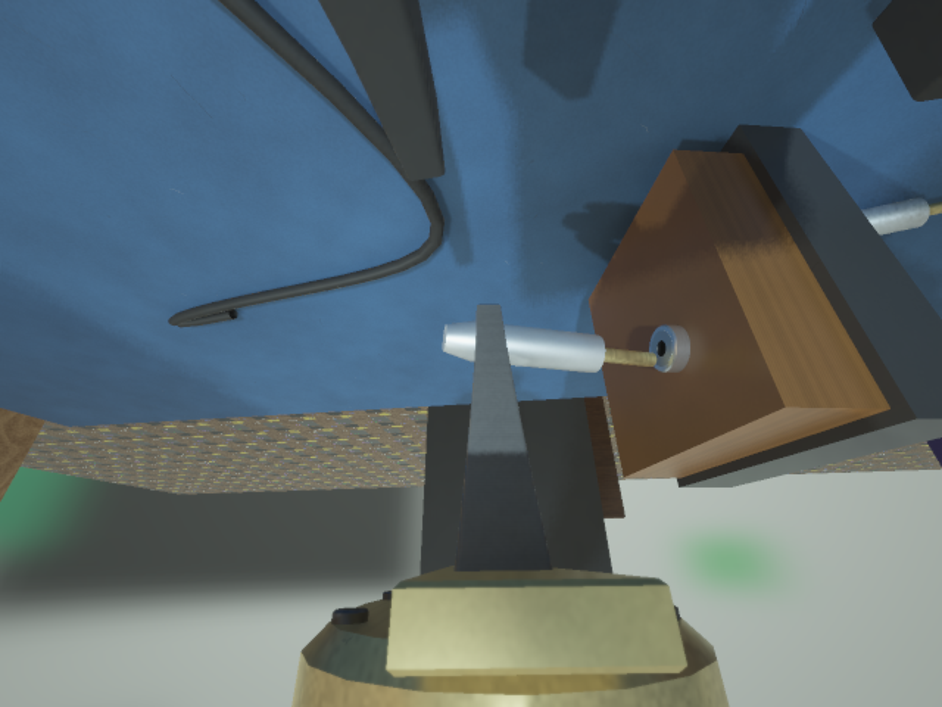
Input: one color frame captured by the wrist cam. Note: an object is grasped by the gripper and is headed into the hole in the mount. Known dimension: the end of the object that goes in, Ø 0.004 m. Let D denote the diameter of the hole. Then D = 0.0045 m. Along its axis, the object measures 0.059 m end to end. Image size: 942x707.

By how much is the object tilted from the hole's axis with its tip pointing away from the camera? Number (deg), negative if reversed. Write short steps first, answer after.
If it were straight, the object would be seen about 60° from end-on
It's seen about 53° from end-on
Its rear end leans 60 - 53 = 7° closer to the camera, so its tip points farther from the camera
Final answer: 7
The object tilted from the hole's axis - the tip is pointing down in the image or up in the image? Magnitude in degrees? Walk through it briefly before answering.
Tip at [653, 360]
50 mm back along its center line: [479, 341]
If it were straight, that would be at [474, 356]
The difference has a component of 14.6 px up in the image
At about 3.83 px/mm, that's 14.6 / 3.83 = 3.8 mm
Its rear end leans asin(3.8 / 50) = 4° that way, so its tip points down in the image
Final answer: down, 4 degrees
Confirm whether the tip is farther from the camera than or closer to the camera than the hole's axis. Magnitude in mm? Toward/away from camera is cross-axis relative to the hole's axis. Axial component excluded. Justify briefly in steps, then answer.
Tip at [653, 360], hole at [661, 348]
Gap along the axis ≈ 1.4 mm
Pushed straight in, it lands at [658, 360]
Its miss has a component of 2.5 px farther from the camera
Scale that way ≈ 2.05 px/mm
Offset = 2.5 / 2.05 = 1.2 mm
Final answer: farther, 1.2 mm
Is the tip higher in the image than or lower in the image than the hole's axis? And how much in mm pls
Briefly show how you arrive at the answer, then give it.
Tip at [653, 360], hole at [661, 348]
Gap along the axis ≈ 1.4 mm
Pushed straight in, it lands at [658, 360]
Its miss has a component of 11.8 px down in the image
Scale that way ≈ 3.61 px/mm
Offset = 11.8 / 3.61 = 3.3 mm
Final answer: lower, 3.3 mm
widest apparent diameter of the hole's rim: 16 px
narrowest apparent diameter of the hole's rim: 9 px
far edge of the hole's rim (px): [656, 348]
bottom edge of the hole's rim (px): [661, 356]
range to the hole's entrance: 11.5 cm
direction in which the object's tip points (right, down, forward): [0.98, 0.10, 0.19]
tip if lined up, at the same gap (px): [656, 348]
